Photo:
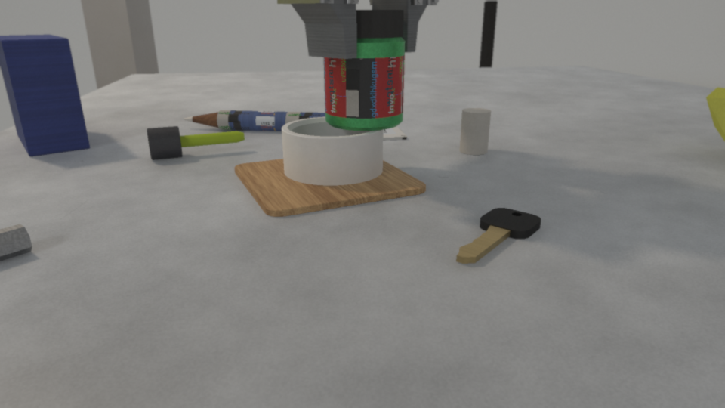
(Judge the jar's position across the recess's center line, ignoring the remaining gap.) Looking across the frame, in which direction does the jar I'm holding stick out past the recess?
To the right.

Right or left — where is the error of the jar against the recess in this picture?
Right

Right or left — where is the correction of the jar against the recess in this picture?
Left
